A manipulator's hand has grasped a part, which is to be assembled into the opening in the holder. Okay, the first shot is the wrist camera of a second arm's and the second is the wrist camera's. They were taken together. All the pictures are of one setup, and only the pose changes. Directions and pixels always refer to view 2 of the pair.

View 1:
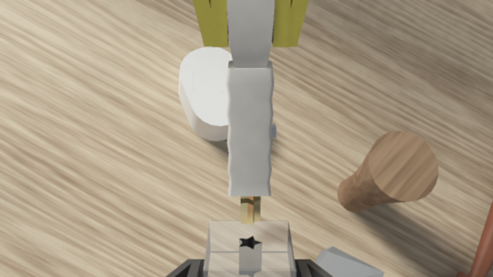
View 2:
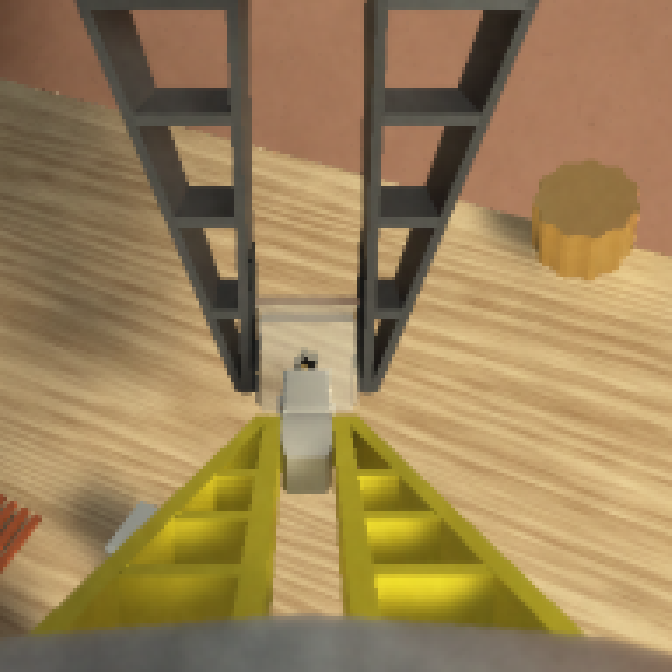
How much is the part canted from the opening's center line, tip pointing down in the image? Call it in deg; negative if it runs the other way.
0.0
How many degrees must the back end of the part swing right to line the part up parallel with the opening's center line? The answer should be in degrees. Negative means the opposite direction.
0.0
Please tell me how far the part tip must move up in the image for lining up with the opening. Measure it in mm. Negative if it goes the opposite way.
0.0
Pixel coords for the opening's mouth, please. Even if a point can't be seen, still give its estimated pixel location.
[307, 367]
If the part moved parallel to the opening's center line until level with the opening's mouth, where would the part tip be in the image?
[307, 367]
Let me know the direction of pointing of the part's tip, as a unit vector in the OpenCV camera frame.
[0.00, -0.26, 0.97]

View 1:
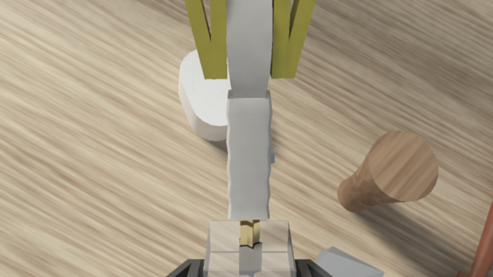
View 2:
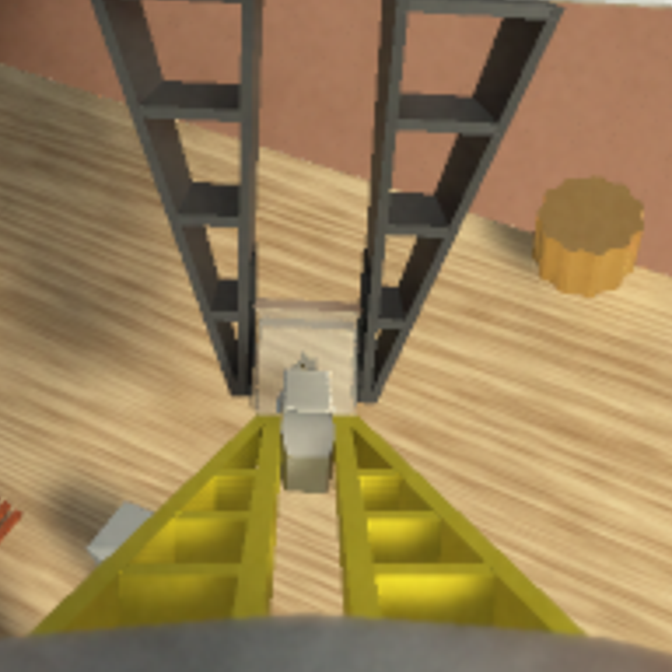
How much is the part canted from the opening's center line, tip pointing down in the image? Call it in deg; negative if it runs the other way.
0.2
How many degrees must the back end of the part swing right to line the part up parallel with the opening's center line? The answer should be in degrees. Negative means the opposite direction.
-0.2
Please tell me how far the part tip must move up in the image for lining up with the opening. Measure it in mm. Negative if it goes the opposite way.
0.1
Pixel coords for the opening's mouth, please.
[305, 375]
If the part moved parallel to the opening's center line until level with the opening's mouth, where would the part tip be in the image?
[305, 375]
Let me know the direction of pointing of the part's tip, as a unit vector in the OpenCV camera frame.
[0.00, -0.25, 0.97]

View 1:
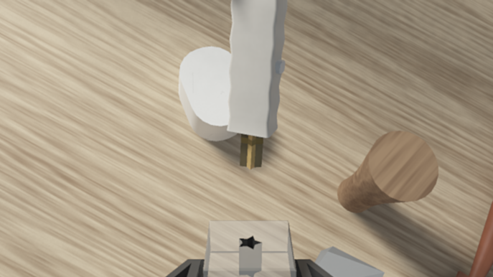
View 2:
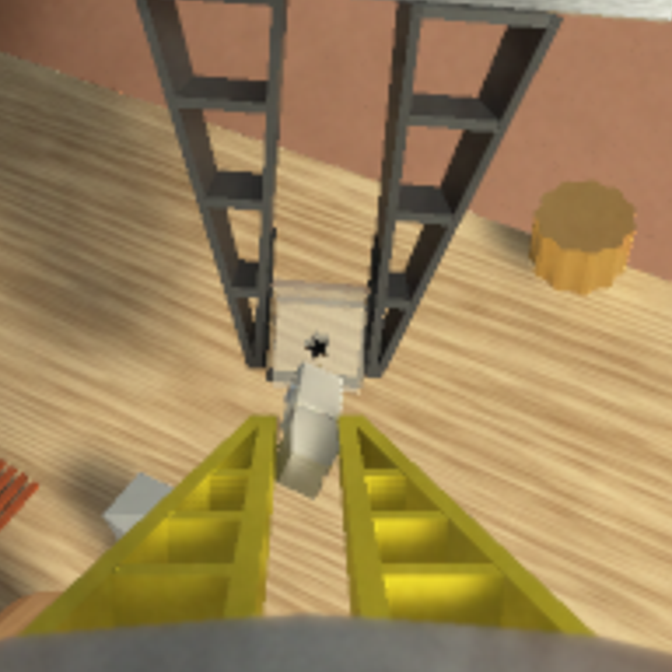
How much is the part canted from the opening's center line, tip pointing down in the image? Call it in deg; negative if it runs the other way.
-0.6
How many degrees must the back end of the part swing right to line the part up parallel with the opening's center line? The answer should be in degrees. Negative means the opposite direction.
2.6
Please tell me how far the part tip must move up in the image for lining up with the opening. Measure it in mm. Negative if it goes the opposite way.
1.1
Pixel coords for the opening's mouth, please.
[318, 348]
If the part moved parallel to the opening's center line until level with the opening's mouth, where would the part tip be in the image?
[316, 353]
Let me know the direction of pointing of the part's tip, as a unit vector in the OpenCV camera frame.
[0.05, -0.26, 0.97]

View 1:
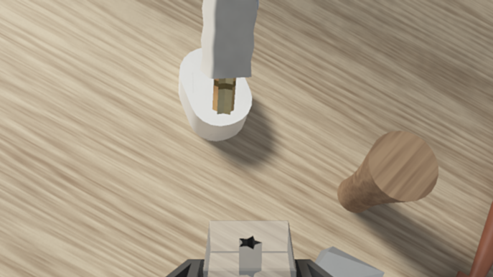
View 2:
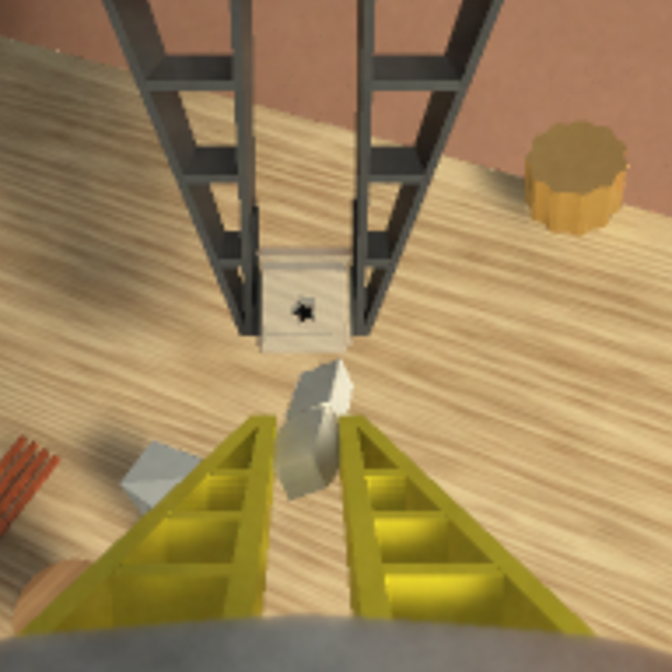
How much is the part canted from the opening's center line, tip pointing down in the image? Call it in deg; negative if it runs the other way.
0.8
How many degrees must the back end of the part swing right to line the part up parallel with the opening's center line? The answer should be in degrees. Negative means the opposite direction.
4.6
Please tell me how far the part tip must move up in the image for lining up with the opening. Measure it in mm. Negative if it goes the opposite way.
4.8
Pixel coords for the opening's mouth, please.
[303, 312]
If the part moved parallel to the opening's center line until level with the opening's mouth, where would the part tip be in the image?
[327, 334]
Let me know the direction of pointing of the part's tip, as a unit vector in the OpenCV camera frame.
[0.09, -0.28, 0.96]
